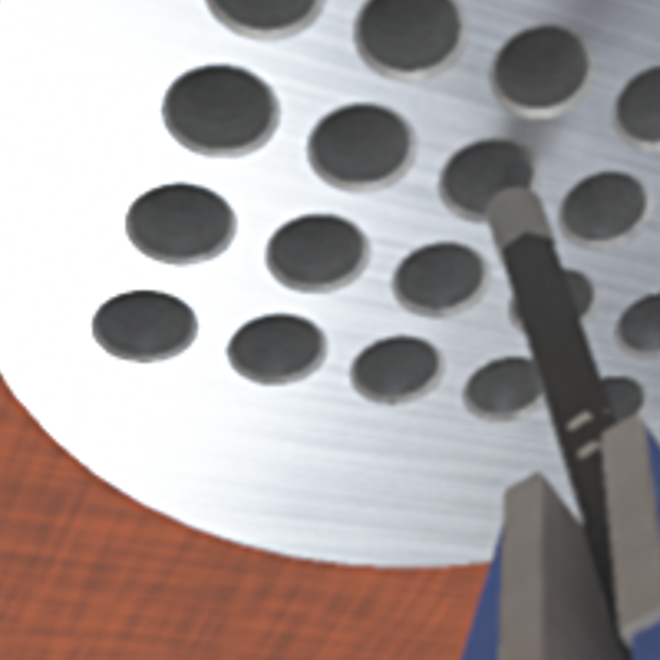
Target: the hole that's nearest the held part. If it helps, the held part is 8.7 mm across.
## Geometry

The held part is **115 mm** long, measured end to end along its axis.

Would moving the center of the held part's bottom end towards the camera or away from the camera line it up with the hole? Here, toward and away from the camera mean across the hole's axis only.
Towards

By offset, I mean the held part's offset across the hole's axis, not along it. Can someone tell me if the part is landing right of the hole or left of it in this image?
It's landing right of it.

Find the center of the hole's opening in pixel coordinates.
[490, 181]

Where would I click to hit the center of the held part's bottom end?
[513, 206]

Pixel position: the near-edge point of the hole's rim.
[478, 145]

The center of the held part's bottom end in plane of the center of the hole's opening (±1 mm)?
No

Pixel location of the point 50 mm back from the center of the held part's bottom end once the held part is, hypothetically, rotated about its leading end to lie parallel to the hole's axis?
[589, 443]

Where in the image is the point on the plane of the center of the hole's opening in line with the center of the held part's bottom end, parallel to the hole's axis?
[505, 183]
